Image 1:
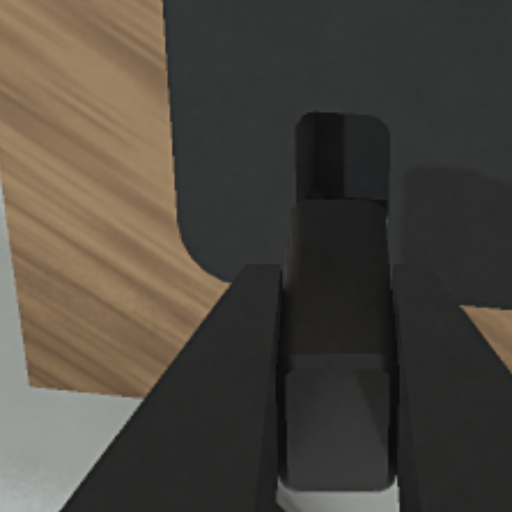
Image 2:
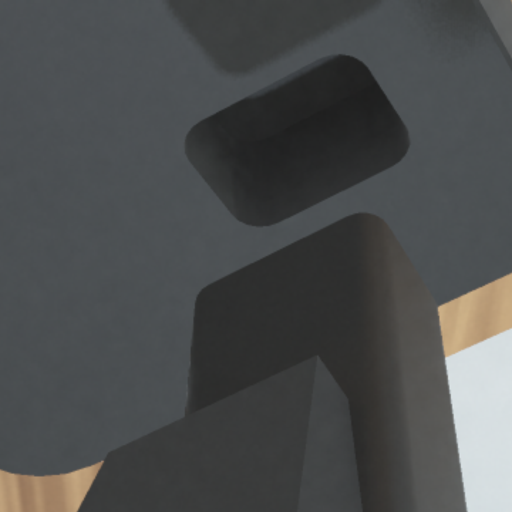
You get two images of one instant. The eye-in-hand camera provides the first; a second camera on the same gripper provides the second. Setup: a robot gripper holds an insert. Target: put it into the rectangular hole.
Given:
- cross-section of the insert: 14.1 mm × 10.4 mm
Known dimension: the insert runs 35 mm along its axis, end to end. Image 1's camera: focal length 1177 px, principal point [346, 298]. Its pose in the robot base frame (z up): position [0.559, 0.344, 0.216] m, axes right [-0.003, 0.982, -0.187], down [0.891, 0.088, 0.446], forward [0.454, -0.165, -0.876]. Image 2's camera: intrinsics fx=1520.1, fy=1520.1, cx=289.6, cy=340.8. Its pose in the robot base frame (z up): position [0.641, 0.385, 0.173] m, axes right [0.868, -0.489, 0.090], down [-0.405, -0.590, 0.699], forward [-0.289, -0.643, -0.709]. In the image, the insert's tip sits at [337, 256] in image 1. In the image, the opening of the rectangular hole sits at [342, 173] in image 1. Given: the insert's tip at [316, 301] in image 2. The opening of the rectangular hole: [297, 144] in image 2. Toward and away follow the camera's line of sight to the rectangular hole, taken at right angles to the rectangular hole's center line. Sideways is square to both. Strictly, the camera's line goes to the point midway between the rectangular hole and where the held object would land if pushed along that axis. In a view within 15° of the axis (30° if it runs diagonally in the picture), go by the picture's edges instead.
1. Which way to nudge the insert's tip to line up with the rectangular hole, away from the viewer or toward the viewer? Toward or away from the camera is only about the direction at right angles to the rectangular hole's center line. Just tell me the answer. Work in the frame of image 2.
Away

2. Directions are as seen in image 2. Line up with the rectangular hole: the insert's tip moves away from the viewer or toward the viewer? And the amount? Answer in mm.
Away, 3.9 mm

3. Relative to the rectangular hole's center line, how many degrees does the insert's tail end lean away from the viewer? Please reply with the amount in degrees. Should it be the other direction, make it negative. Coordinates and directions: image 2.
-11

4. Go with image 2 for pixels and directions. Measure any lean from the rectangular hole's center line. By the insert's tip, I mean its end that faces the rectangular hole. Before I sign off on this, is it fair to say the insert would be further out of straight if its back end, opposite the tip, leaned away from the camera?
No

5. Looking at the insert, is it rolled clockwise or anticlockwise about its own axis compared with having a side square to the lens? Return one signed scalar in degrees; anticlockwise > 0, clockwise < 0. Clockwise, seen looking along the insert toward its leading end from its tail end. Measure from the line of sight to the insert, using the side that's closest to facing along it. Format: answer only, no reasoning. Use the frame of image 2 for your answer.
+28

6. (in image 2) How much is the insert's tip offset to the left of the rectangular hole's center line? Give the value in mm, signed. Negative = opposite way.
+0.4
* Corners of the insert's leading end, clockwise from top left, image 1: [297, 204], [377, 204], [375, 305], [299, 305]
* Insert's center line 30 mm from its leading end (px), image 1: [337, 402]
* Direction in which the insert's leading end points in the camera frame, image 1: [-0.01, -0.46, 0.89]
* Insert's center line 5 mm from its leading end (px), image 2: [317, 344]
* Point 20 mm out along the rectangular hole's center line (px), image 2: [324, 320]
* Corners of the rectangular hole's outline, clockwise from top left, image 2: [170, 137], [351, 41], [422, 151], [249, 236]
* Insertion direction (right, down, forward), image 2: [-0.09, -0.70, 0.71]
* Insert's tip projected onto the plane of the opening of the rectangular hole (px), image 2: [287, 105]
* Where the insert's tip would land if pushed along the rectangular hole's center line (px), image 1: [371, 183]

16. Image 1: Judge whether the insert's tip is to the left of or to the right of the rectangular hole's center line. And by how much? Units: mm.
Right, 3.9 mm

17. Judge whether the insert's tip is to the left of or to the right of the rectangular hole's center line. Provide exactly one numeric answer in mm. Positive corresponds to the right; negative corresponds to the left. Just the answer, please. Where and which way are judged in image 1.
+3.9
